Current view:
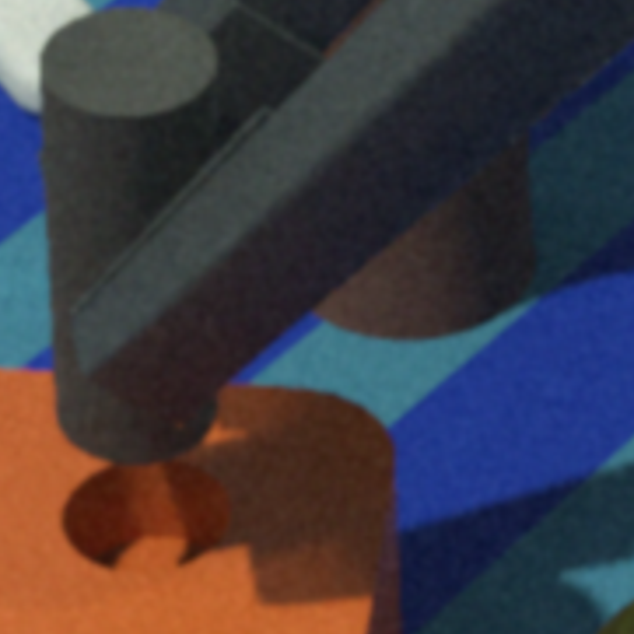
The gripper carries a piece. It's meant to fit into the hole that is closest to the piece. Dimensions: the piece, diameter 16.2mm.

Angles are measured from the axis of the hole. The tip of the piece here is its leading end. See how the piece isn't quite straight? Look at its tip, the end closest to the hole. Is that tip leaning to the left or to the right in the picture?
Left
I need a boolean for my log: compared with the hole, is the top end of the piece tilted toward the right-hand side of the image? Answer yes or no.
yes
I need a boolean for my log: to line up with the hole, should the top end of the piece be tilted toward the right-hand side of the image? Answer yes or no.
no
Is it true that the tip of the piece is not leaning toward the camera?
Yes
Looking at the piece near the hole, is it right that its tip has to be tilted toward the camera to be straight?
Yes
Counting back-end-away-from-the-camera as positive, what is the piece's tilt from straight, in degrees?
-2.1 degrees
